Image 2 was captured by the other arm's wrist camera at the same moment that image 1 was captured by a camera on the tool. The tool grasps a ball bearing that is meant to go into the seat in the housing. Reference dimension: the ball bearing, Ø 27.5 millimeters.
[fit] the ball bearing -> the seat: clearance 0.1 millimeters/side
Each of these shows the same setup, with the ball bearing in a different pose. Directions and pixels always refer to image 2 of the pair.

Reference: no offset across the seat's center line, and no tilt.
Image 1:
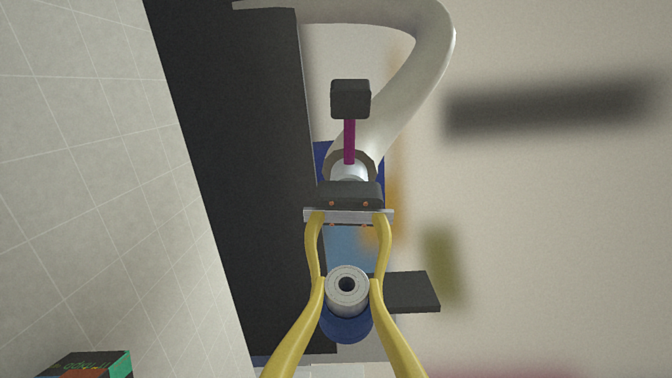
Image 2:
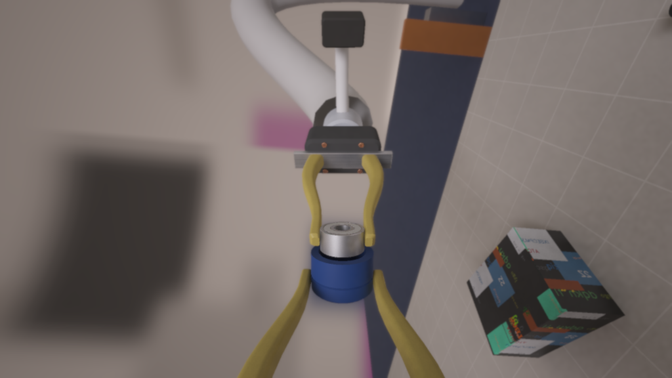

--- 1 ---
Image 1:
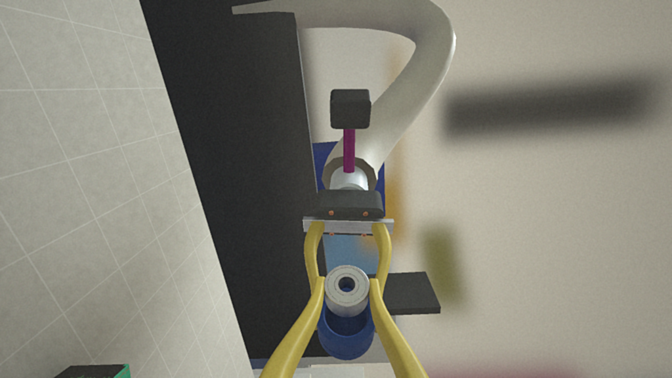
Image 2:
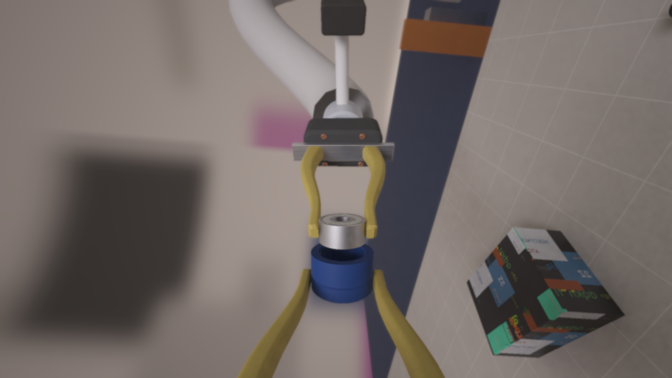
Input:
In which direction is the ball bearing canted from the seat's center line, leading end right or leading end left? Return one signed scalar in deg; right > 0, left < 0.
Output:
0
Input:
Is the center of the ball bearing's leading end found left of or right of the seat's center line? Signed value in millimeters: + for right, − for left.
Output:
0.1
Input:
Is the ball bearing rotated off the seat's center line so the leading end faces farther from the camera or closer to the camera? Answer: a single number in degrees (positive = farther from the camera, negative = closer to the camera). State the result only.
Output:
0
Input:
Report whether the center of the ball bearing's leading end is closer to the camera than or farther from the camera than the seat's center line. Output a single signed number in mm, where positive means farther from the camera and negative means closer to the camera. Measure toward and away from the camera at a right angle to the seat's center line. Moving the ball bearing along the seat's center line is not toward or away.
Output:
-6.4
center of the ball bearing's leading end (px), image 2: (342, 240)
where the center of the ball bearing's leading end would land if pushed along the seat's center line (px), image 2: (342, 255)

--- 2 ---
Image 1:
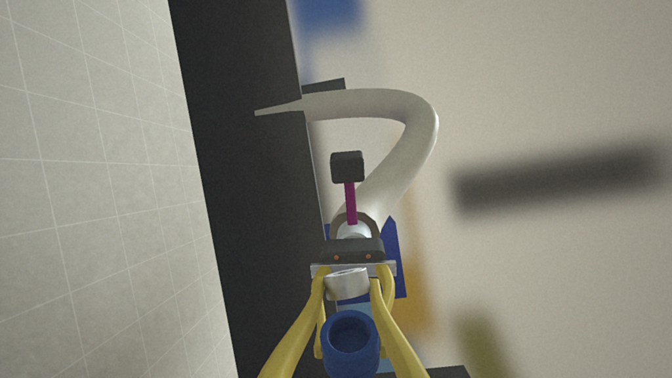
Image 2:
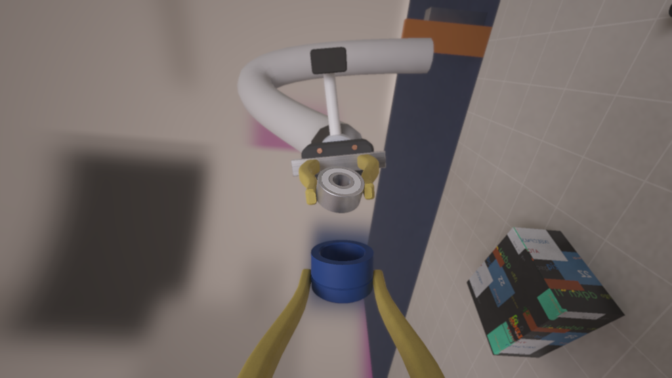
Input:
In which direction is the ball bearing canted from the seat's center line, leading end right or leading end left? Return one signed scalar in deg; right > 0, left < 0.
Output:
-9
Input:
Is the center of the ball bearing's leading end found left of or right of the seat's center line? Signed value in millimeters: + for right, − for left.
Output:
-2.7
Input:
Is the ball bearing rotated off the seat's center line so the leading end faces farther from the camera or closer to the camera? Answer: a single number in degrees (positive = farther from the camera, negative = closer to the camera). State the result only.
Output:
32
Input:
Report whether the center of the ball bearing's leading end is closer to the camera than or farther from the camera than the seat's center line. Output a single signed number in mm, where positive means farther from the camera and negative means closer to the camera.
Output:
2.0
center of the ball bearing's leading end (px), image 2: (338, 196)
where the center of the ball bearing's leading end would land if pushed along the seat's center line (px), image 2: (337, 249)

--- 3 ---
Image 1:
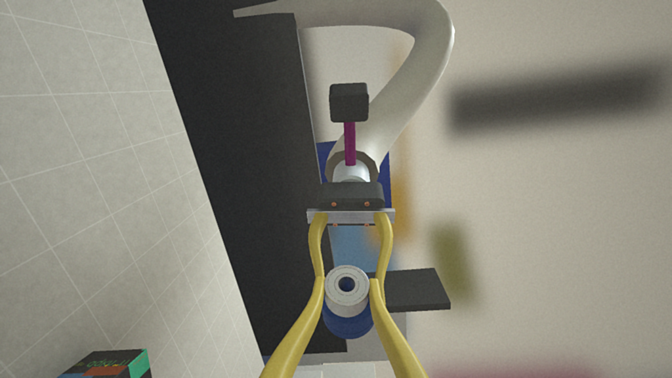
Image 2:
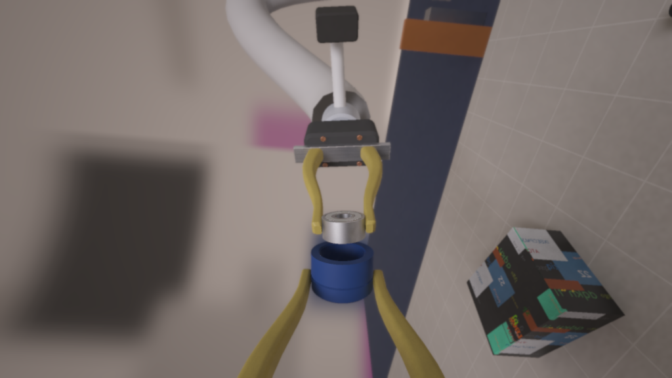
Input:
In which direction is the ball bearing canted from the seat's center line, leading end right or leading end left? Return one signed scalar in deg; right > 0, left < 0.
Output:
2
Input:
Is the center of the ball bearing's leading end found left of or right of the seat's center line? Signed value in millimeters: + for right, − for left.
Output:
1.1
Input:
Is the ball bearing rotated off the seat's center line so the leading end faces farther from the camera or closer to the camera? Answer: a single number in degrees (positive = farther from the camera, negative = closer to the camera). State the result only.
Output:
0
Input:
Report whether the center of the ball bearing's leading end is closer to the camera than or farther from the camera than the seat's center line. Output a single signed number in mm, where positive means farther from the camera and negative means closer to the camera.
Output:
5.5
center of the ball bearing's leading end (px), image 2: (343, 235)
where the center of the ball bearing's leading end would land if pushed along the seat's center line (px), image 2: (343, 247)

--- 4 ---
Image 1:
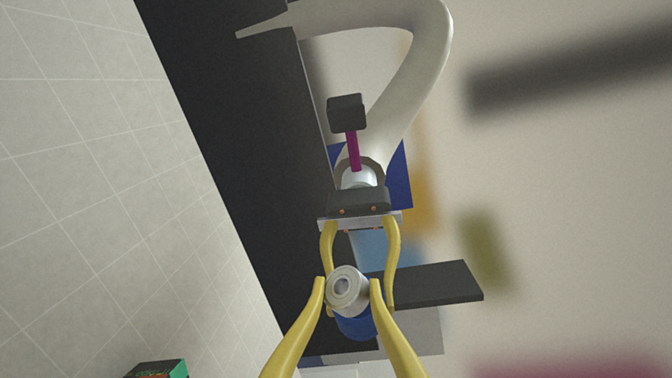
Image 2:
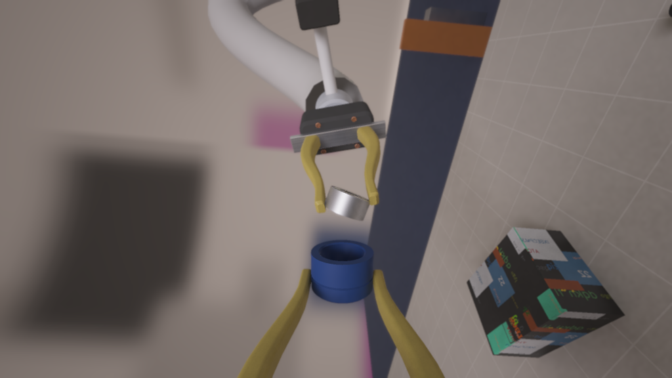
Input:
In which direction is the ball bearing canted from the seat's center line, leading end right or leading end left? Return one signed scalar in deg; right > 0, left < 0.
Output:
-21
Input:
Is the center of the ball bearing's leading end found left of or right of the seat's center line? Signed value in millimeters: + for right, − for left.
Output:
0.7
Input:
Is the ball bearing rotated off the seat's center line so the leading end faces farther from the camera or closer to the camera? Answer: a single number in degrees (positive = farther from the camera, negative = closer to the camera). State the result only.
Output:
-5
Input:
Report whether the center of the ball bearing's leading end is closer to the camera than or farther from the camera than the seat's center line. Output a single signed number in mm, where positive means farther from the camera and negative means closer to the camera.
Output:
9.0
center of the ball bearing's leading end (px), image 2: (343, 212)
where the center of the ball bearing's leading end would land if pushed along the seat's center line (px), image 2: (343, 245)
